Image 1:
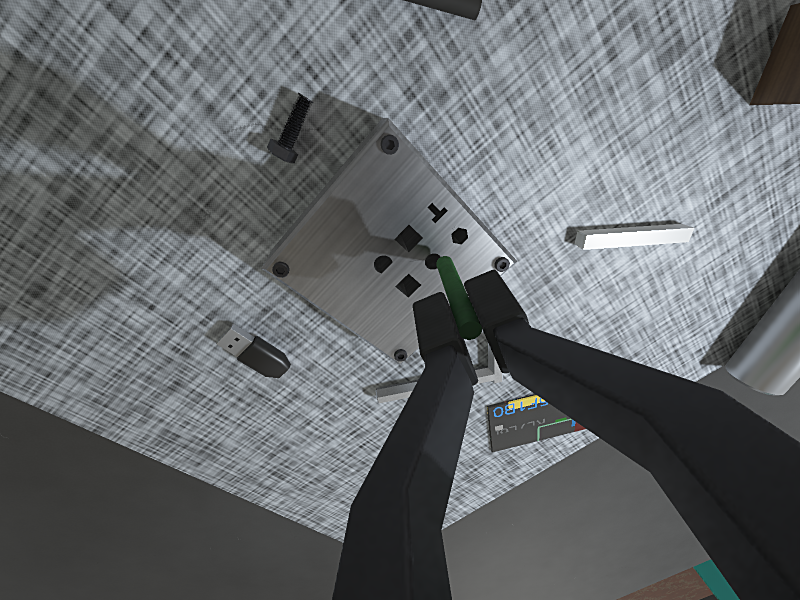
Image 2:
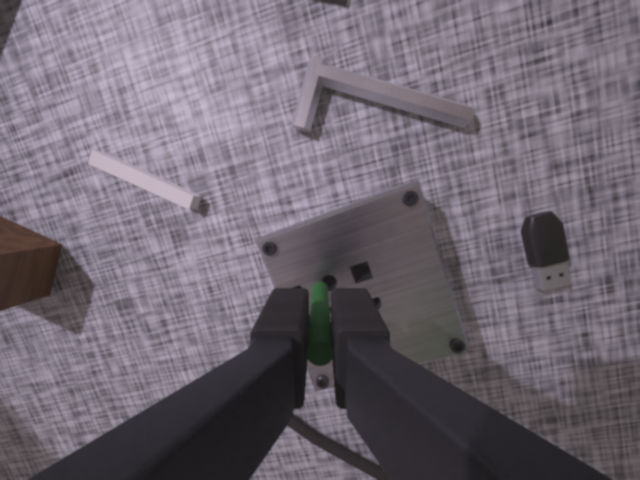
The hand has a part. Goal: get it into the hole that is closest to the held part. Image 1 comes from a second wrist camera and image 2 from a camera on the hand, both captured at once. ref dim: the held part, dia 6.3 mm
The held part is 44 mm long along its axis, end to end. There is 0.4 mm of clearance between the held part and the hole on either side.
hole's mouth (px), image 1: x=433, y=261
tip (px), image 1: x=444, y=263
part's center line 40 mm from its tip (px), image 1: x=467, y=323
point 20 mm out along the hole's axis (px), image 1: x=445, y=283
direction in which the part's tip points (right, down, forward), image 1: [-0.04, -0.52, 0.85]
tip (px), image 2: x=320, y=289
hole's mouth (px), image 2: x=329, y=283
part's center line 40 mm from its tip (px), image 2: x=320, y=345
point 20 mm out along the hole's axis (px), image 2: x=325, y=301
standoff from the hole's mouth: 6.7 mm
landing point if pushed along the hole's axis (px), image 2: x=321, y=283
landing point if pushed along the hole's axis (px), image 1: x=440, y=257
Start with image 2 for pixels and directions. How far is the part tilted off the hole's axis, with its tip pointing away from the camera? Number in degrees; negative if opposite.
1
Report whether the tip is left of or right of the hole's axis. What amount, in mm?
left, 3.1 mm
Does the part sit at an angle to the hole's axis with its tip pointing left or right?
left
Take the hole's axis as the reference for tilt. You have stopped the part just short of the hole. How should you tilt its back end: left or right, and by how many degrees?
Left, 5°
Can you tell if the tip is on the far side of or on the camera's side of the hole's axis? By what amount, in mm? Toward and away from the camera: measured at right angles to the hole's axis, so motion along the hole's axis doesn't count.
far side, 1.1 mm
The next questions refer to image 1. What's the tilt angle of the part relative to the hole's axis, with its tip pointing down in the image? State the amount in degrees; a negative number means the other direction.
-2
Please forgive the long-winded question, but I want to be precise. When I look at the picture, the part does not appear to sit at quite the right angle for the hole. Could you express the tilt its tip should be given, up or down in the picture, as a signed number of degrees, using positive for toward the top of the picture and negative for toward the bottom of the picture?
-2°
